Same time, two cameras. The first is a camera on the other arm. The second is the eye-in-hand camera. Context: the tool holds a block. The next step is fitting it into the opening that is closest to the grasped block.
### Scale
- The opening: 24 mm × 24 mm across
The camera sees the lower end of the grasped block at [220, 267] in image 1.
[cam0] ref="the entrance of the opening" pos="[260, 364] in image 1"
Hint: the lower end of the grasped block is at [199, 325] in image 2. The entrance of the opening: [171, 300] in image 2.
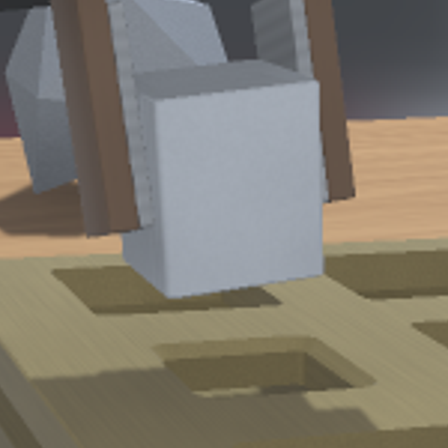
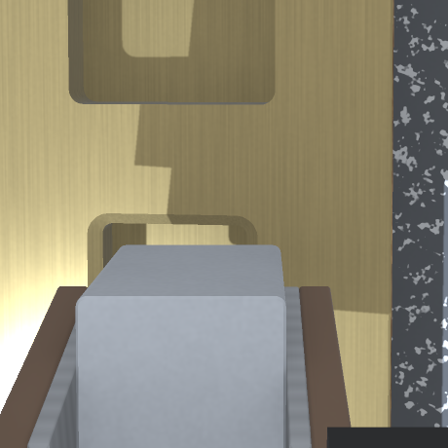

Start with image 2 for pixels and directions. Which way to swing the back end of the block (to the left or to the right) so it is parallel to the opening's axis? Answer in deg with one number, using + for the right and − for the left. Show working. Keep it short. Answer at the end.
Leading end at [199, 325]
20 mm back along its center line: [186, 378]
If it were straight, that would be at [169, 380]
The difference has a component of 16.5 px to the right
At about 8.39 px/mm, that's 16.5 / 8.39 = 2.0 mm
Its back end leans asin(2.0 / 20) = 6° that way, so its leading end points to the left
Answer: -6
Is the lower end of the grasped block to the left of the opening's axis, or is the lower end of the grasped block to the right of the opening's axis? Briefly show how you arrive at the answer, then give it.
Leading end at [199, 325], opening at [171, 300]
Gap along the axis ≈ 15.3 mm
Pushed straight in, it lands at [216, 294]
Its miss has a component of 44.6 px to the right
Scale that way ≈ 6.12 px/mm
Offset = 44.6 / 6.12 = 7.3 mm
Answer: Right
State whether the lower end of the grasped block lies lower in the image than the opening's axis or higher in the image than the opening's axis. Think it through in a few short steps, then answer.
Leading end at [199, 325], opening at [171, 300]
Gap along the axis ≈ 15.3 mm
Pushed straight in, it lands at [216, 294]
Its miss has a component of 7.4 px toward the top of the picture
Scale that way ≈ 6.12 px/mm
Offset = 7.4 / 6.12 = 1.2 mm
Answer: Higher
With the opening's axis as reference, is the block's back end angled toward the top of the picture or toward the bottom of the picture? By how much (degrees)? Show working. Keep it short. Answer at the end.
Leading end at [199, 325]
20 mm back along its center line: [186, 378]
If it were straight, that would be at [169, 380]
The difference has a component of 2.2 px toward the top of the picture
At about 8.37 px/mm, that's 2.2 / 8.37 = 0.3 mm
Its back end leans asin(0.3 / 20) = 1° that way, so its leading end points toward the bottom of the picture
Answer: Up, 1°
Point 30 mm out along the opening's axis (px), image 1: [270, 160]
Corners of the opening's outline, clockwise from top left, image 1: [159, 347], [304, 338], [367, 382], [210, 394]
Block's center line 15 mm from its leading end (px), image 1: [215, 162]
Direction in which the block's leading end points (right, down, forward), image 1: [0.06, 0.90, 0.42]
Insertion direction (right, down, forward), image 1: [-0.03, 0.92, 0.38]
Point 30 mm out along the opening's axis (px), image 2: [121, 370]
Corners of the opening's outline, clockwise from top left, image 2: [99, 225], [245, 228], [245, 375], [100, 370]
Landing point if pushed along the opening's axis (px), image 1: [217, 370]
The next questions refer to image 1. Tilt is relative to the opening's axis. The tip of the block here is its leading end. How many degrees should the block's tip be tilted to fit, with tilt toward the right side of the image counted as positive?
-5°
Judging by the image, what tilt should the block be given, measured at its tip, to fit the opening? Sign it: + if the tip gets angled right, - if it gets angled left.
-5°
